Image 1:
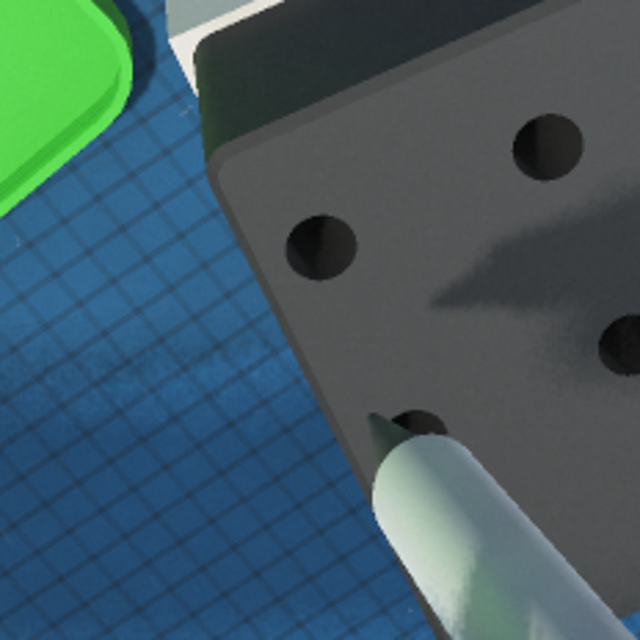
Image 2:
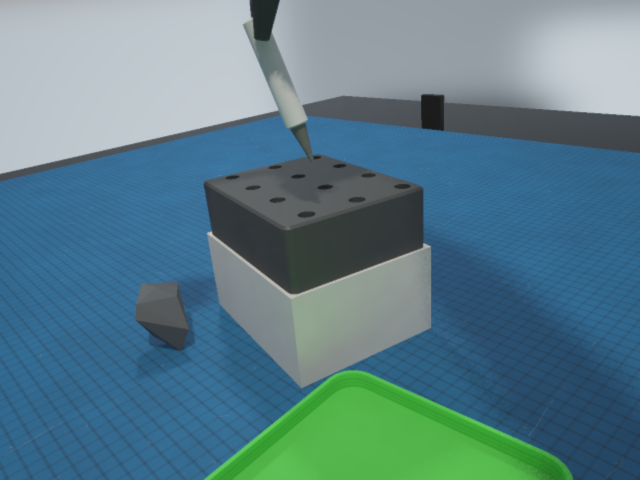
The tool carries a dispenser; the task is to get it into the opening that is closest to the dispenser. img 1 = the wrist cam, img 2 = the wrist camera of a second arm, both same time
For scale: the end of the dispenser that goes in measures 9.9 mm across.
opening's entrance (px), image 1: (321, 248)
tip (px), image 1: (372, 420)
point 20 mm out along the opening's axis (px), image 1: (340, 324)
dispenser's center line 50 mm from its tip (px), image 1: (510, 601)
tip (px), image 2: (312, 161)
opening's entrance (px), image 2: (306, 214)
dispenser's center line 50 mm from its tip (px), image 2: (278, 79)
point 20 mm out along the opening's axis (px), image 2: (303, 182)
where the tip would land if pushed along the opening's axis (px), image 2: (317, 211)
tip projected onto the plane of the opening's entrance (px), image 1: (338, 287)
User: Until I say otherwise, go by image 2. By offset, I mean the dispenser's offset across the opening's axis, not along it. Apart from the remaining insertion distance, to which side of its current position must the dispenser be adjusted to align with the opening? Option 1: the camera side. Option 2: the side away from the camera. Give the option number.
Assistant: 1
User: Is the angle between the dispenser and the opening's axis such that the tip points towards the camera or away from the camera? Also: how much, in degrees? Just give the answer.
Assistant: towards, 5°
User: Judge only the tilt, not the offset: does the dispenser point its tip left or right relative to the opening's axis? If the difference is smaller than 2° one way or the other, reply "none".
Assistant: right
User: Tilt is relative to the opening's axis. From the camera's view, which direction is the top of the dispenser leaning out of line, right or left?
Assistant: Left
